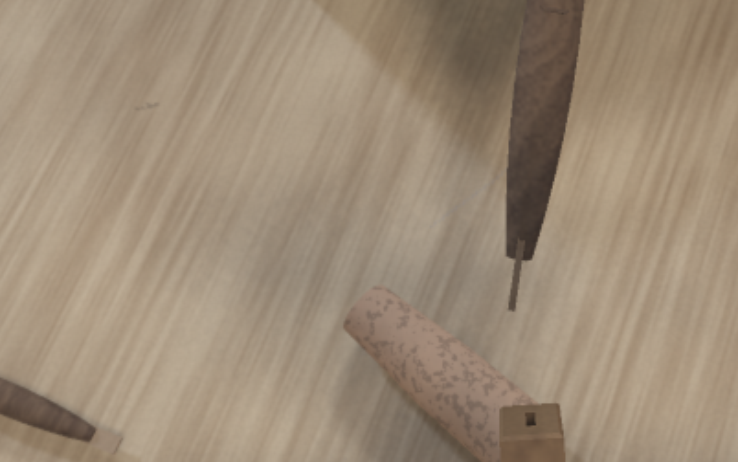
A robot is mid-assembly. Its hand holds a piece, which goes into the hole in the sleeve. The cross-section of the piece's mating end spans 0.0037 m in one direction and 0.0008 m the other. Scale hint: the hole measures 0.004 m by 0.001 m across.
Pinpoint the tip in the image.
(511, 307)
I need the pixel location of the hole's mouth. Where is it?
(530, 418)
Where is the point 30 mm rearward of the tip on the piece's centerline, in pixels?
(552, 26)
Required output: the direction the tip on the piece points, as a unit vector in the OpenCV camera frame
[-0.14, 0.97, 0.17]
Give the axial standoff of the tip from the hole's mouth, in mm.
11.8 mm
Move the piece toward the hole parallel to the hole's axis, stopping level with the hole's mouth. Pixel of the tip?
(518, 410)
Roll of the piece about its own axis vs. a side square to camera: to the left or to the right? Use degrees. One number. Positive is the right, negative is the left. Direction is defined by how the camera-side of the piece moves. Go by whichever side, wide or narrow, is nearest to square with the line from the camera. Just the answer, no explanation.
0
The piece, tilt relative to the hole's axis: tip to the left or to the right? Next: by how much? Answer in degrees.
Left, 11°
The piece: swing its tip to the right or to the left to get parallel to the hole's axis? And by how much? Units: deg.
Right, 11°
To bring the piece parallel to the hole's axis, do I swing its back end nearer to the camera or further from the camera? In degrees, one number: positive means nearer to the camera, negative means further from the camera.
1
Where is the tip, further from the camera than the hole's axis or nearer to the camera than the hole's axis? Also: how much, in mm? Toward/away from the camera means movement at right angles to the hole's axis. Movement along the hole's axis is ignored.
Further, 2.7 mm
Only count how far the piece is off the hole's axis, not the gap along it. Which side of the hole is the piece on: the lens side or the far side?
the far side
